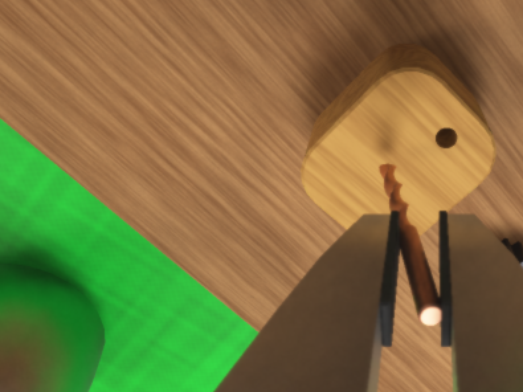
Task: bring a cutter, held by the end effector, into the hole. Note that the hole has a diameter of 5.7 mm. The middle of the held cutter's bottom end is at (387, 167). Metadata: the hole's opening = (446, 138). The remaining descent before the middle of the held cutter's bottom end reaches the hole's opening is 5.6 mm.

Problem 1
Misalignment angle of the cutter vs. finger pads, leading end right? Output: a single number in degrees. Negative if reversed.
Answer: -10
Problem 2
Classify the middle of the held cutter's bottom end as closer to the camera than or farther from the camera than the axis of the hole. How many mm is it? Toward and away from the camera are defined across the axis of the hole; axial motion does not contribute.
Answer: 3.7 mm farther
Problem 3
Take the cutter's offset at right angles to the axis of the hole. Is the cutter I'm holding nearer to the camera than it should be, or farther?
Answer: It's farther than it should be.
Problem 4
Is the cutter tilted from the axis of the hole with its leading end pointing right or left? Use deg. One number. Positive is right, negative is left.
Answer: -6
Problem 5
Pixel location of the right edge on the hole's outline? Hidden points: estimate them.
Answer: (457, 136)
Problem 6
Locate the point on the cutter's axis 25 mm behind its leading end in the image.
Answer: (400, 210)
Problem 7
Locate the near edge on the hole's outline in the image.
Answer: (445, 127)
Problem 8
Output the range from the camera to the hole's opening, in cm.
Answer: 16.0 cm
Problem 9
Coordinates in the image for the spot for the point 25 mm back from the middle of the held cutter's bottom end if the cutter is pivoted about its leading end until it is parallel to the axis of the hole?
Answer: (388, 211)
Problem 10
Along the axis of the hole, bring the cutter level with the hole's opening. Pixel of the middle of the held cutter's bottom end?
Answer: (387, 159)
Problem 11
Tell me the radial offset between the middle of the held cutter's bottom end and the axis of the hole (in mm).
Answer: 16.4
